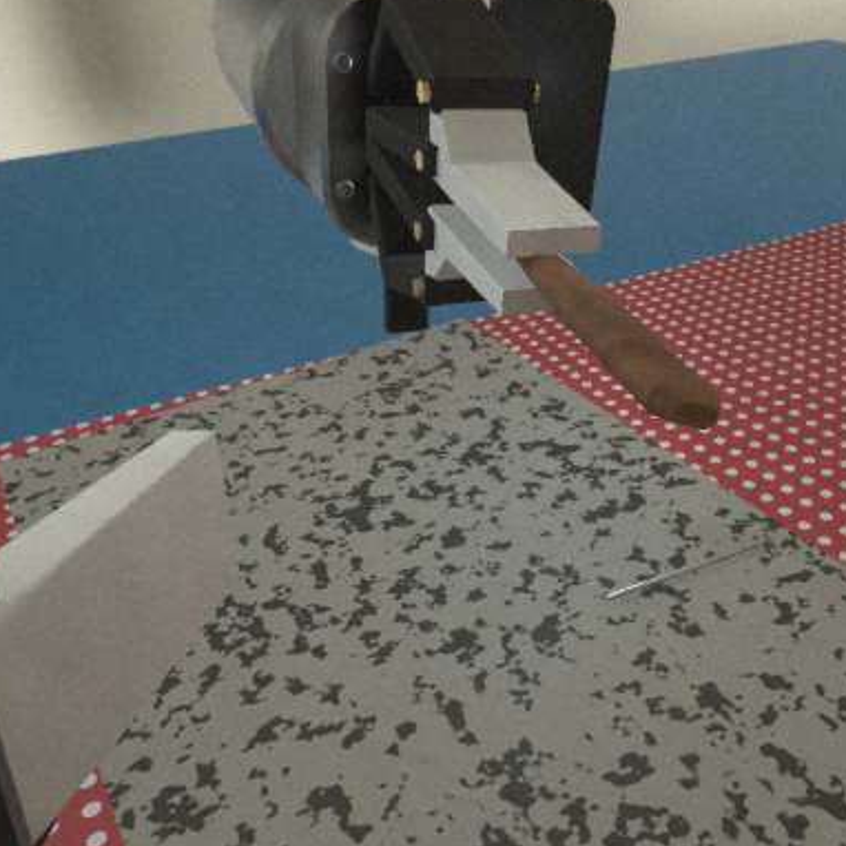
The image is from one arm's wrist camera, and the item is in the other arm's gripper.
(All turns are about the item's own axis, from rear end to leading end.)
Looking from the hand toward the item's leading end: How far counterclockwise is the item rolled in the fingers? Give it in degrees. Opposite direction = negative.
22

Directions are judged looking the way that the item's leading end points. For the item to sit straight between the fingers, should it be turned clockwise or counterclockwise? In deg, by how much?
22° clockwise

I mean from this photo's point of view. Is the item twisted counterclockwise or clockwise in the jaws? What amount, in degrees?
22° clockwise
